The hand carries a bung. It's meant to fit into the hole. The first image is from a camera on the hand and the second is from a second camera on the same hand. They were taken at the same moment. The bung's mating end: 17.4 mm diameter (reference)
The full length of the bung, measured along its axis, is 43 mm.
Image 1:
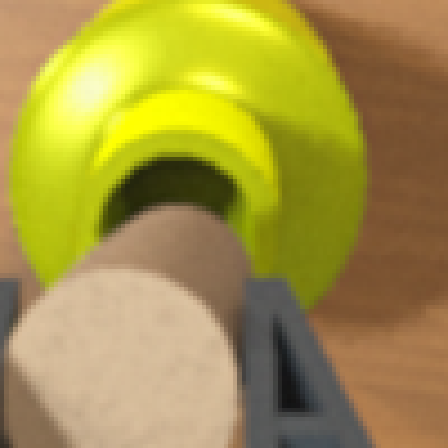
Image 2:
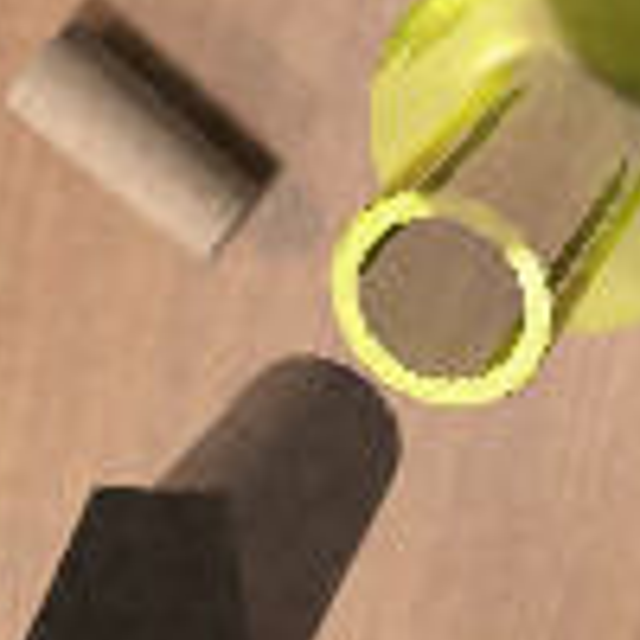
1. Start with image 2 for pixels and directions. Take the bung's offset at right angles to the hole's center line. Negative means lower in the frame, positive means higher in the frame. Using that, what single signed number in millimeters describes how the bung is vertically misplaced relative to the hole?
+1.2 mm

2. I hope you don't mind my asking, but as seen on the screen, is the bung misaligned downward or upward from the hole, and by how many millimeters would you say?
Upward, 1.2 mm

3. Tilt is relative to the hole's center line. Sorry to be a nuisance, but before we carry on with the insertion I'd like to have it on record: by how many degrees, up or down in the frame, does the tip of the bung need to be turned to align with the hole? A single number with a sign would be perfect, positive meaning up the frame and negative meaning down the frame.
-4°

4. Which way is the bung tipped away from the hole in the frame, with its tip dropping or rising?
rising

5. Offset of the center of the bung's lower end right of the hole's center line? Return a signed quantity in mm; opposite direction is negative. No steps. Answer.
-0.6

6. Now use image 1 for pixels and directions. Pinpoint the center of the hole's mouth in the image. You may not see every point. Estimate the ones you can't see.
(176, 234)

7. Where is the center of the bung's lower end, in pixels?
(177, 283)

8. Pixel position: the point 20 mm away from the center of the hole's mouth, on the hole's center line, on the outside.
(170, 267)

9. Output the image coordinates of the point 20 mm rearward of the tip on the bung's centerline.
(153, 328)

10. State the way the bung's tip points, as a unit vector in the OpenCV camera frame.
[0.08, 0.10, 0.99]

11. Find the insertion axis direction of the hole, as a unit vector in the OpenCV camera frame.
[0.01, 0.10, 1.00]

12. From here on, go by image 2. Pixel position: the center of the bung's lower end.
(321, 431)

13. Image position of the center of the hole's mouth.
(439, 299)

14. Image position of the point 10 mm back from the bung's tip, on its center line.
(278, 492)

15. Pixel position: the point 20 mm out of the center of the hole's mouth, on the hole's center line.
(372, 385)

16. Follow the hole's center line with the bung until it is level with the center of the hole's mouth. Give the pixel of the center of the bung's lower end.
(434, 288)

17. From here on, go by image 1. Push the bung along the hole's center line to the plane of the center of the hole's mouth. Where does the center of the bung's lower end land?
(186, 229)
